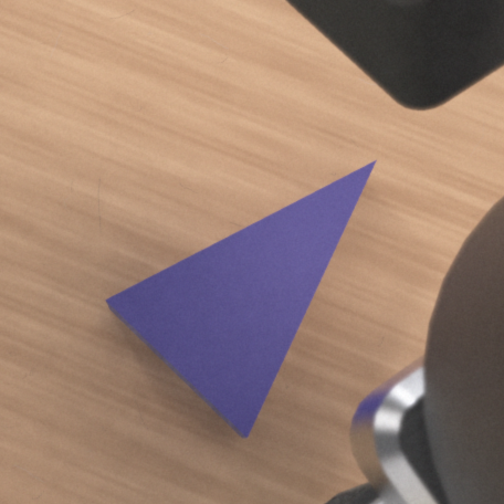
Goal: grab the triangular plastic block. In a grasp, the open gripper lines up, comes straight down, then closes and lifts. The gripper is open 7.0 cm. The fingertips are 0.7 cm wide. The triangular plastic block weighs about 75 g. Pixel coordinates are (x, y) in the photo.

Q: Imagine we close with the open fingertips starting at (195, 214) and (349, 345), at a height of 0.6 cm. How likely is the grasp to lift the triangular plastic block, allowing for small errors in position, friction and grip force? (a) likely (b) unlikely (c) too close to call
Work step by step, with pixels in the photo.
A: Way in: clear.
The fingers overlap it by 2.0 cm from their tips.
Width at the pads: 3.6 cm
Once gripped, the pads press on it about 20° from head-on.
Weight: about 75 g
Center of mass: (241, 302), 1.4 cm horizontally from the middle of where it's gripped
The pads can hold that.
Answer: a
